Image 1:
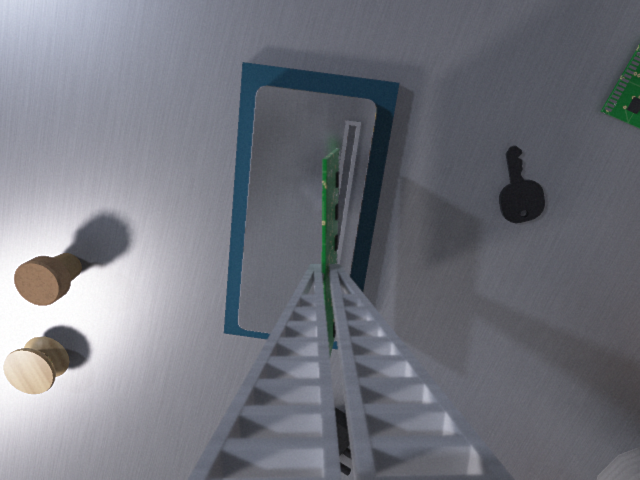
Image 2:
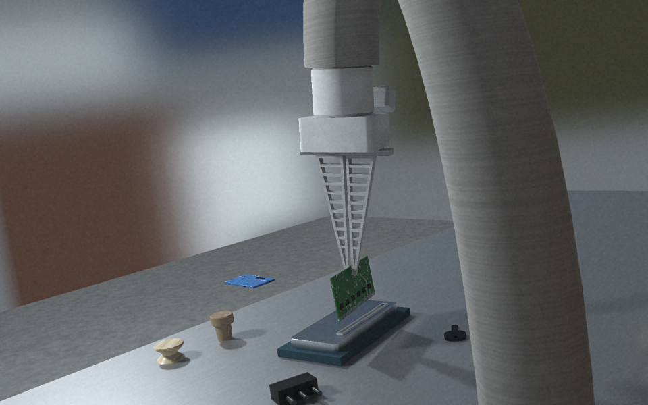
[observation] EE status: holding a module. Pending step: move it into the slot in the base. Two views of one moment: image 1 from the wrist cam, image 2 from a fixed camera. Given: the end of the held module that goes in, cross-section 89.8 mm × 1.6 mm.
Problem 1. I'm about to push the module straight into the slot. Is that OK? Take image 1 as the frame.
No. Swing the module's tail end 5.5° to the right, pivoting on its leading end. Turn it 7.0° clockwise, as seen from its tail end. Shift the module 0.9 mm to the right and 8.7 mm nearer to the camera. Then push it straight in.
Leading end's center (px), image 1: (336,245)
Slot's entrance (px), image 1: (339,220)
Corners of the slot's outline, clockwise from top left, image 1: (349,126), (356,127), (330,302), (323,301)
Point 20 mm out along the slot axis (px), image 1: (338,231)
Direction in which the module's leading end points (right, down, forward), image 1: [0.15, -0.28, 0.95]
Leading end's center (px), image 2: (357,307)
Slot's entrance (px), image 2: (363,317)
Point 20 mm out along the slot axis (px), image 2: (361,298)
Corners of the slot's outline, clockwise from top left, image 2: (339,332), (382,303), (385,303), (342,332)
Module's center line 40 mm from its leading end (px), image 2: (350,269)
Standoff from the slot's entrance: 14.0 mm
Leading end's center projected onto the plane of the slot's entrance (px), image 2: (359,320)
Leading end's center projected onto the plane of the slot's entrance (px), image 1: (336,236)
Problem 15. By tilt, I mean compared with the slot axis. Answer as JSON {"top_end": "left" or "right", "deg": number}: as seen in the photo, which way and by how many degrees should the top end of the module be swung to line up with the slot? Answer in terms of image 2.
{"top_end": "right", "deg": 4.6}
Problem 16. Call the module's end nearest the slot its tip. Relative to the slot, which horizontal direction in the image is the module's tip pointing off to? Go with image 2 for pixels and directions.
Right
